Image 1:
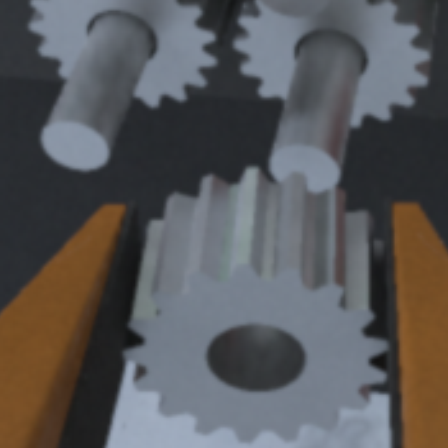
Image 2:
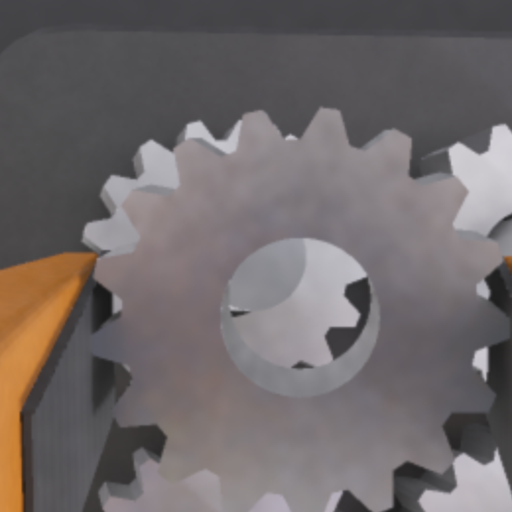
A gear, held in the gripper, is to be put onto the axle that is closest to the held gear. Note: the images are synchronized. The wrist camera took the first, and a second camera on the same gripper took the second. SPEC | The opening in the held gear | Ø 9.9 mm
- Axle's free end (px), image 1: (304, 169)

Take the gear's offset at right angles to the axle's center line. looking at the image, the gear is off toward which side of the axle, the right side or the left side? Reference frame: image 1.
the left side

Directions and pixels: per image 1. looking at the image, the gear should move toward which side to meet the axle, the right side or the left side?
the right side
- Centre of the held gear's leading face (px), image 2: (300, 298)
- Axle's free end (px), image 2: (253, 256)

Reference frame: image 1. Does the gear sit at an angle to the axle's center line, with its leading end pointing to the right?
No

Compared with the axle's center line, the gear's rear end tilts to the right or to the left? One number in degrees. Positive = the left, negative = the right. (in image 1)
-7
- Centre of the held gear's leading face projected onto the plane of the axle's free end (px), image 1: (291, 149)
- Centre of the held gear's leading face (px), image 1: (264, 258)
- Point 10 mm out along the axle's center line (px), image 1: (288, 238)
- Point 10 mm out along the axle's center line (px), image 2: (270, 252)

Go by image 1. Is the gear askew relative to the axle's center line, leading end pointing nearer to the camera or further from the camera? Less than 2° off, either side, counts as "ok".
Further
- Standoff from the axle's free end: 15 mm
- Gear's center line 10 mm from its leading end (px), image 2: (299, 313)
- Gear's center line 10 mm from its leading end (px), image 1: (258, 336)

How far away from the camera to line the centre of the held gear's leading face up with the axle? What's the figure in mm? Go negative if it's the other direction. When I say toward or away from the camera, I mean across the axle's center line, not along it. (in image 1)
3

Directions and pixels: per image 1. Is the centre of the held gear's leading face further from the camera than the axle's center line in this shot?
No
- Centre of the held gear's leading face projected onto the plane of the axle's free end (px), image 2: (270, 298)
